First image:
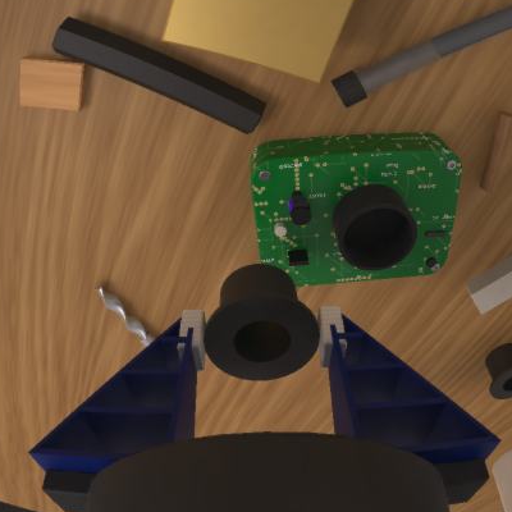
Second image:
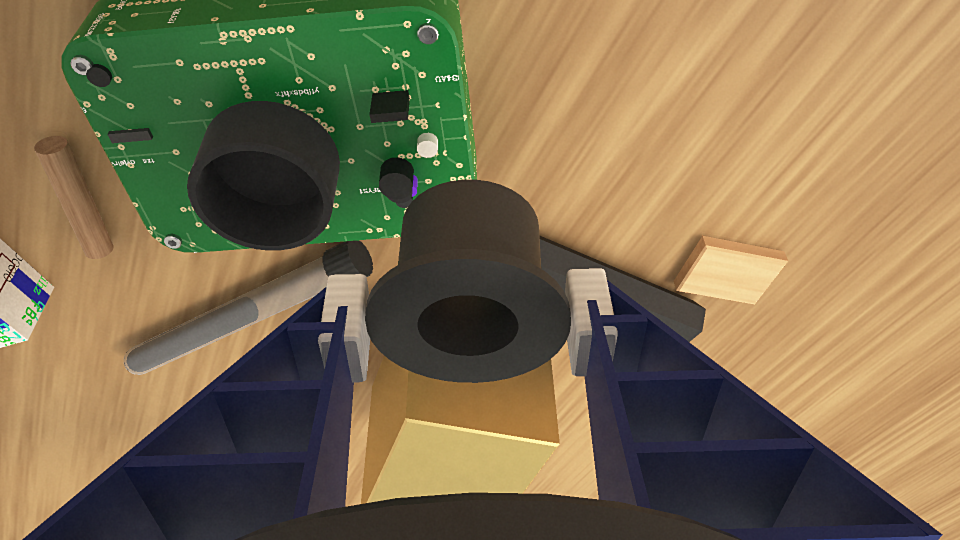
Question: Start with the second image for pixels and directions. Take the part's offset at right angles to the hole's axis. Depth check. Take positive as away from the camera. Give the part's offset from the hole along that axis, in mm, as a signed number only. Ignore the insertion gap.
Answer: -18
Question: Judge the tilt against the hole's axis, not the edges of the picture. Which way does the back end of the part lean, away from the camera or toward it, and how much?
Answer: Away from the camera, 4 degrees.
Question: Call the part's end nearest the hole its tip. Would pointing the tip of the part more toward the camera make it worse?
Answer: Yes
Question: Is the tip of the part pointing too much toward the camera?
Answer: Yes
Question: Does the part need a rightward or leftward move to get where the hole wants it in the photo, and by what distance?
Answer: Leftward, 41 mm
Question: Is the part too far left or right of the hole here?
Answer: right
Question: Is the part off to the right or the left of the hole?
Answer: It's off to the right.
